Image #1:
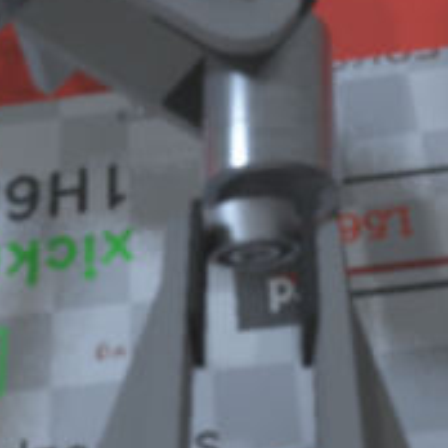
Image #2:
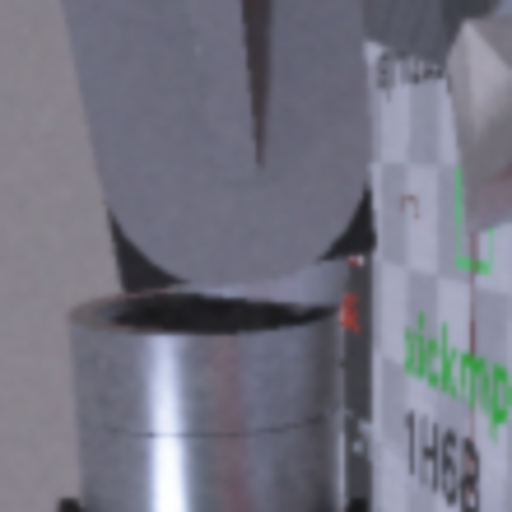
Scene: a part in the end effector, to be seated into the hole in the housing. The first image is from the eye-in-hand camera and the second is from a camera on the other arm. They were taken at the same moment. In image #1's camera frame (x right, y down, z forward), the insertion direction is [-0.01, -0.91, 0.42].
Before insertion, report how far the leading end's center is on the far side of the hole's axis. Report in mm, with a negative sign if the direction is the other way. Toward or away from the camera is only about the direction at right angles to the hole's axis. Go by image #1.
3.8
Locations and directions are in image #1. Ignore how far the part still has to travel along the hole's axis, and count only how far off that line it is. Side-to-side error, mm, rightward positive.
-4.1 mm
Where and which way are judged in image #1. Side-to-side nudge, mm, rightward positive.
4.1 mm
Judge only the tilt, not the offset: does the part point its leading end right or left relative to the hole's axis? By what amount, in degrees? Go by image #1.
7.3 degrees left
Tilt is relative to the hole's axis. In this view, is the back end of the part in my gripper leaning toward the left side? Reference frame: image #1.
No
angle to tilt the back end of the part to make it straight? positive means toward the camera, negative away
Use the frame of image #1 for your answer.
+7.5°
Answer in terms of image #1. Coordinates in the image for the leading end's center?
(249, 216)
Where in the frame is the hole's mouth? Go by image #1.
(271, 197)
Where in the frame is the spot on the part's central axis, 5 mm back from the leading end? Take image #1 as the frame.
(253, 241)
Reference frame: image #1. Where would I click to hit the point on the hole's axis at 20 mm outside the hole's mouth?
(273, 301)
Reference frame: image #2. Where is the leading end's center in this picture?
(248, 295)
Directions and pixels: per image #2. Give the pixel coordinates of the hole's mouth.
(203, 308)
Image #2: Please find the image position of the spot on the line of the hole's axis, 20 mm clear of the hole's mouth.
(196, 74)
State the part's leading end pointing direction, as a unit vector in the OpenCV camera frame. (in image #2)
[-0.09, 0.96, 0.26]
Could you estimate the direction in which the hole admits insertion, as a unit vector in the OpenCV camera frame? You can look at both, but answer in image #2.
[0.03, 0.92, 0.39]
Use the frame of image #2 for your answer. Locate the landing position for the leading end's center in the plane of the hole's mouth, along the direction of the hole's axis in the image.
(248, 315)
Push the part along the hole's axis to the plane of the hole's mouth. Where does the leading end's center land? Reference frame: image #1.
(249, 208)
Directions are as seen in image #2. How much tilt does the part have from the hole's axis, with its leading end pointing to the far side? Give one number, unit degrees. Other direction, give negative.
-7.8
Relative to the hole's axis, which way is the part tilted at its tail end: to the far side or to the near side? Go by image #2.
Far side
